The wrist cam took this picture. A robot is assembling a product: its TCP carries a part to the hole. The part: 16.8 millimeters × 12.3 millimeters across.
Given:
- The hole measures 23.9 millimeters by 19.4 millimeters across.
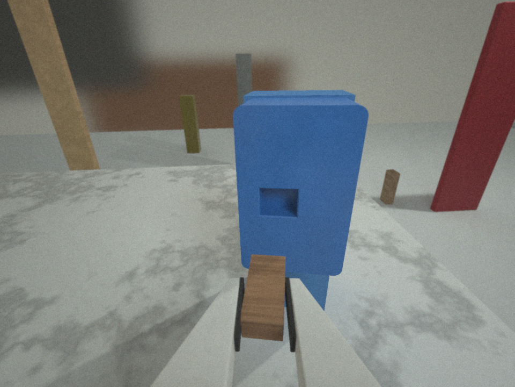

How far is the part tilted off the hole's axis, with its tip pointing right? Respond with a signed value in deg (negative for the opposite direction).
-1
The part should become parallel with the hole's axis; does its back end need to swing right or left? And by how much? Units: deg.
1° left
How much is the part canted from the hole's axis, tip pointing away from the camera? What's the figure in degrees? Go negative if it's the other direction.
-6
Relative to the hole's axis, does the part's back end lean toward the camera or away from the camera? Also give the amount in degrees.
6° away
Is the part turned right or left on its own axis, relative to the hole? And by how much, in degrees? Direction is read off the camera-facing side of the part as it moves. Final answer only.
0°
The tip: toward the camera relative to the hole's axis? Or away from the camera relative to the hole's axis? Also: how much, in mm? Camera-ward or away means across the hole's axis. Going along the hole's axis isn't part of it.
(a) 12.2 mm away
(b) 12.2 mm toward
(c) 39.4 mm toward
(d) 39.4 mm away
a
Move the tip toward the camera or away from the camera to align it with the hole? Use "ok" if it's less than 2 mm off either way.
Toward
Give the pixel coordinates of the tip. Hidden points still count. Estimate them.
(268, 263)
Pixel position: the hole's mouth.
(278, 203)
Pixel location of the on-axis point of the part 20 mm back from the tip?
(265, 298)
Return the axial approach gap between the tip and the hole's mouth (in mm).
41.9
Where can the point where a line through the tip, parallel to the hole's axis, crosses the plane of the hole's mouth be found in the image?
(274, 219)
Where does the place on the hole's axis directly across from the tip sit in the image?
(273, 244)
